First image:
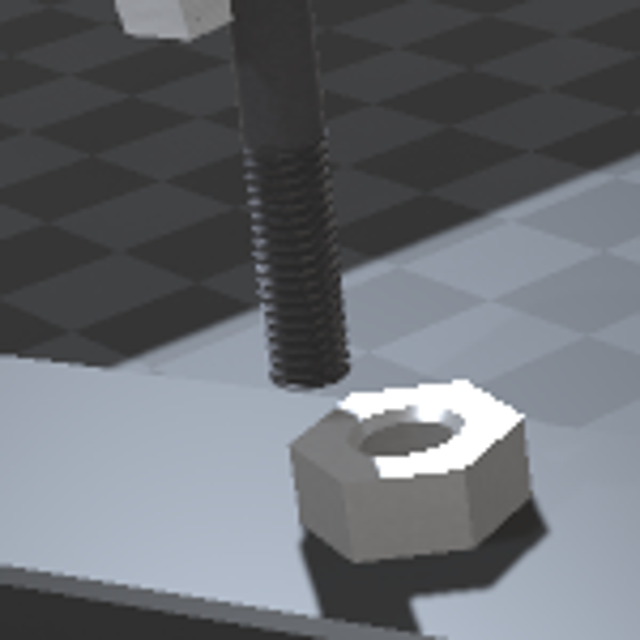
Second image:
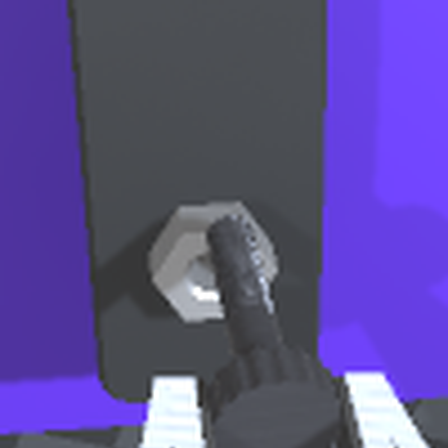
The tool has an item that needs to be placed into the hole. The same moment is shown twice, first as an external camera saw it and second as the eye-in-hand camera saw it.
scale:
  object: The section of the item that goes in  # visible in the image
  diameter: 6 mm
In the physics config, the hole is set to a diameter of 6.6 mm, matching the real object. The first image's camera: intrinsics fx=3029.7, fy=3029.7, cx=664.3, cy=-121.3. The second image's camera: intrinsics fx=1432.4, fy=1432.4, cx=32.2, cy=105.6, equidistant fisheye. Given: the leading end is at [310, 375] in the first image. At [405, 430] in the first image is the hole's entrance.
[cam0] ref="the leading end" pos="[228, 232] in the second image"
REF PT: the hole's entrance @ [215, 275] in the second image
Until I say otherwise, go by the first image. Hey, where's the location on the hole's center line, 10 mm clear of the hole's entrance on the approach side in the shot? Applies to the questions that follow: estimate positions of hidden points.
[387, 297]

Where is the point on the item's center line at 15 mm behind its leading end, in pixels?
[288, 174]

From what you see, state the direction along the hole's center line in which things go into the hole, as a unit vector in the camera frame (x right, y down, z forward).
[0.10, 0.96, 0.26]

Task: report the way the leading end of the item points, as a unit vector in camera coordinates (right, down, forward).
[0.08, 0.97, 0.23]

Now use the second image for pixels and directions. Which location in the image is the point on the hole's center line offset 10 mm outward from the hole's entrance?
[223, 324]

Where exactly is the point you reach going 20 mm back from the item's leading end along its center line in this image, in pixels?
[254, 336]

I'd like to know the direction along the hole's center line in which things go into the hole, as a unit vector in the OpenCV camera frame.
[0.00, -0.51, 0.86]

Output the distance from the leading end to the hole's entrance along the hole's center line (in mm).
2.5

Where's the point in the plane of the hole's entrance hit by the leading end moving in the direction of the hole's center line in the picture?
[226, 221]

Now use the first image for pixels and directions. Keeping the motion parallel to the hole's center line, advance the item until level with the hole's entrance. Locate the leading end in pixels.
[315, 407]

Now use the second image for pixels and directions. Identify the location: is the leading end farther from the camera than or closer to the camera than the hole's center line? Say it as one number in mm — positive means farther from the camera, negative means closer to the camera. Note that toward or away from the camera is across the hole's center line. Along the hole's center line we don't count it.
-8.3

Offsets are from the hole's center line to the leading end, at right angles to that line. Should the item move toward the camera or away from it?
away

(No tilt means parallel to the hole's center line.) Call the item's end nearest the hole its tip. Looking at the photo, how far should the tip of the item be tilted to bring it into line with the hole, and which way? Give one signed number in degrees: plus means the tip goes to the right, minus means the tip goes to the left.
2°

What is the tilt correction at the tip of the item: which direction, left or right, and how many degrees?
Right, 2°

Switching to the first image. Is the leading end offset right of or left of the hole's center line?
left

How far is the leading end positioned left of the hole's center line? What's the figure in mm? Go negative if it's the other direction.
6.0

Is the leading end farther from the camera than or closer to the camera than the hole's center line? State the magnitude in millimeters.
6.2 mm farther
